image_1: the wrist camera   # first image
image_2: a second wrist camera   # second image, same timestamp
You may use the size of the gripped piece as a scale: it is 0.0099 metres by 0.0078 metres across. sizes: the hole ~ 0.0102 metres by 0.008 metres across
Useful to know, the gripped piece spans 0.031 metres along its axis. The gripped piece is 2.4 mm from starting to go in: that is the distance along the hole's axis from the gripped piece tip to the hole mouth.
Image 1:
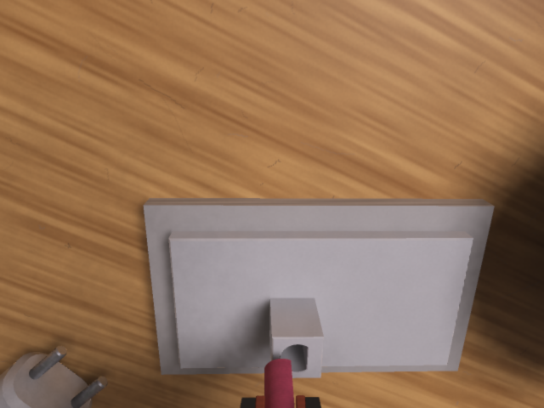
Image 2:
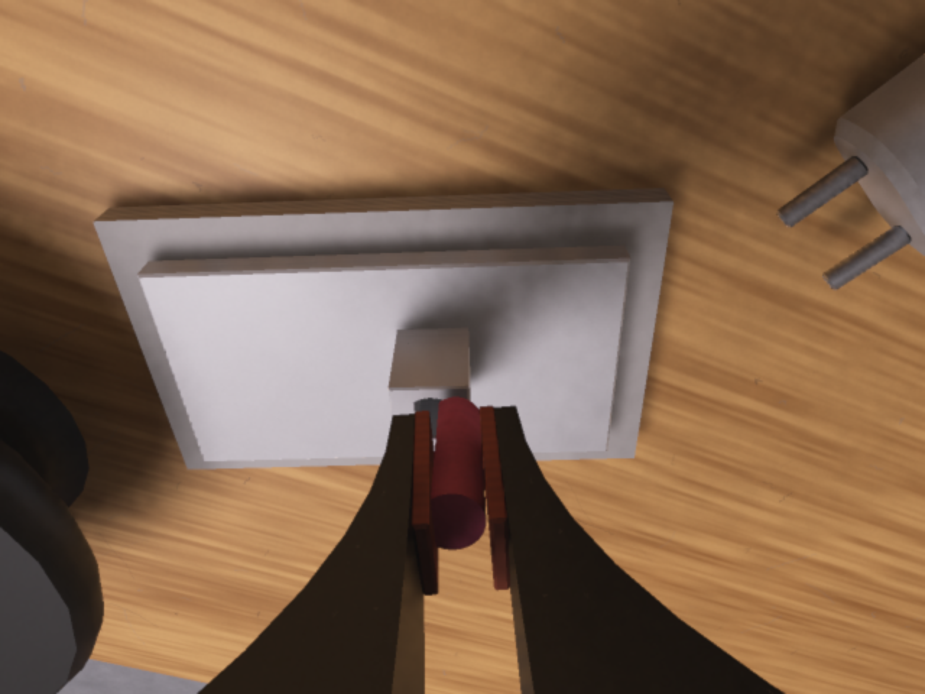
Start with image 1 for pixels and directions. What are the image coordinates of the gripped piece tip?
(281, 369)
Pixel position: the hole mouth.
(297, 358)
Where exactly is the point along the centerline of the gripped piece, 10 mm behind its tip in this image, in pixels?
(282, 402)
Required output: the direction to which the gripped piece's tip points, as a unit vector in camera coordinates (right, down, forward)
[-0.03, -0.53, 0.85]
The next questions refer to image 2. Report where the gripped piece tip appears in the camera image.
(455, 420)
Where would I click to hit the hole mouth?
(431, 419)
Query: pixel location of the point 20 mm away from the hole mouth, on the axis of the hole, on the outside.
(426, 497)
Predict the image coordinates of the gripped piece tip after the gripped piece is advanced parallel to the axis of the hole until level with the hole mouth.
(455, 412)
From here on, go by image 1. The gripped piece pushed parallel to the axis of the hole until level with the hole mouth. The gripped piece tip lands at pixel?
(280, 363)
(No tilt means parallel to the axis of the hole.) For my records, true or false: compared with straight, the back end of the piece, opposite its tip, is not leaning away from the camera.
False
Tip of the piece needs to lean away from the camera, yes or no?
Yes
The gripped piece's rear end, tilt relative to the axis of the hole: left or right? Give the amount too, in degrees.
Left, 1.4°
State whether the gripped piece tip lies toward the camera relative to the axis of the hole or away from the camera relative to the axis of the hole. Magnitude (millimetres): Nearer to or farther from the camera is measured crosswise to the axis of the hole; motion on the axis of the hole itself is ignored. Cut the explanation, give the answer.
Away, 1.0 mm
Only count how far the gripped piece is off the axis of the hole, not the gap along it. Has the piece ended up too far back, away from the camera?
Yes
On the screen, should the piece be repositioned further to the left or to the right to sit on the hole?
It should be repositioned further to the right.
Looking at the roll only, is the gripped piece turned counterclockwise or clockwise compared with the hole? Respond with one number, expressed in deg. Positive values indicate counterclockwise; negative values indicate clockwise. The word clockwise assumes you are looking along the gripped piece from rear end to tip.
1.8
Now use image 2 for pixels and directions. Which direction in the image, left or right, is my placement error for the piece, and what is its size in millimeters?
Right, 4.7 mm
